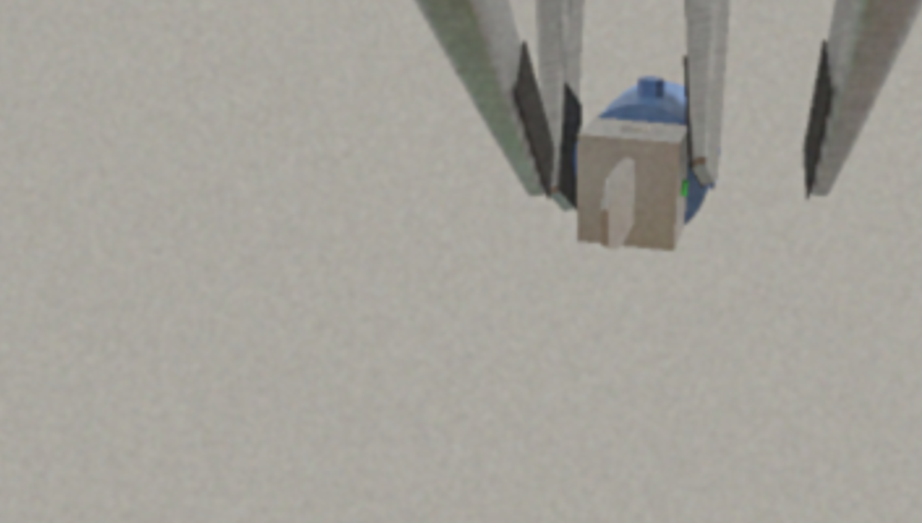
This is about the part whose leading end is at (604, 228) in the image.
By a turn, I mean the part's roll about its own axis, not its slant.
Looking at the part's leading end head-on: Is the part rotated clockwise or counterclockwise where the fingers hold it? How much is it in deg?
17° clockwise
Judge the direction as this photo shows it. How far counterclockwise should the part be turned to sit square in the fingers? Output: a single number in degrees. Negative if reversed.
+17
